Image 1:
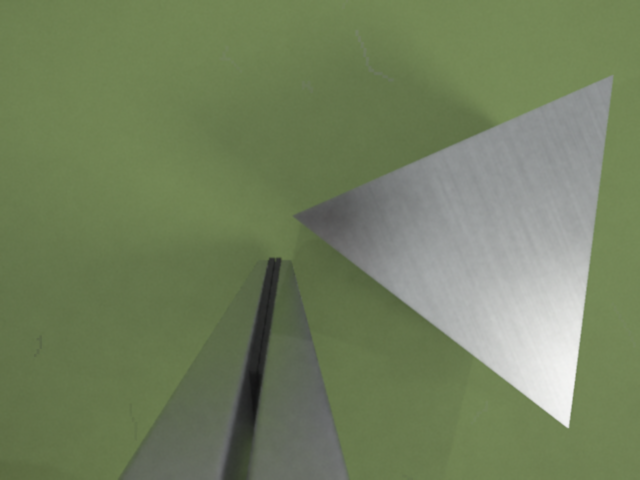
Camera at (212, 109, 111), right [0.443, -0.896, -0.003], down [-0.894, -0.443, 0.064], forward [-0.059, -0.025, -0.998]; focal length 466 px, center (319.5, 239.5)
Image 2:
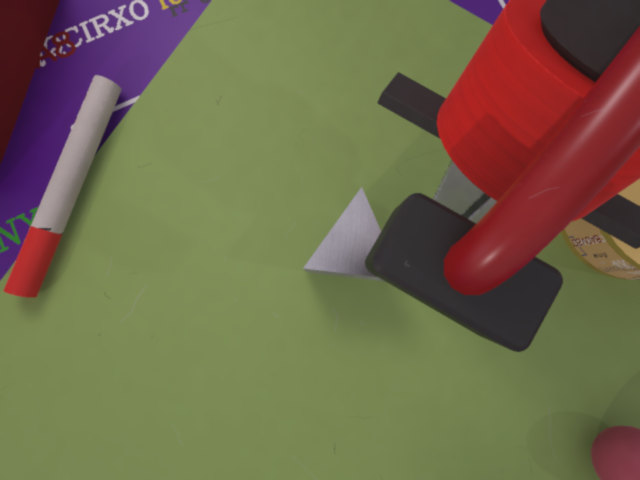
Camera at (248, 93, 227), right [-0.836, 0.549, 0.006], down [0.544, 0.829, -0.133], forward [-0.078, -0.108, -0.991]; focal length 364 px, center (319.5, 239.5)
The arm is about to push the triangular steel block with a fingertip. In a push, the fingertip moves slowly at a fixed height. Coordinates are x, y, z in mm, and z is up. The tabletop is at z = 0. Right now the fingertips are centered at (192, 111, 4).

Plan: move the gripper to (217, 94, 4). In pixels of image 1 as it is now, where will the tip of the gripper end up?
(392, 222)

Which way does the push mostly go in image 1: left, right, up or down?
right

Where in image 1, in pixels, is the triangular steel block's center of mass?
(451, 234)

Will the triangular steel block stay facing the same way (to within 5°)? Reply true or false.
false

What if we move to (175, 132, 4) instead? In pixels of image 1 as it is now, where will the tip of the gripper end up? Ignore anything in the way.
(162, 313)
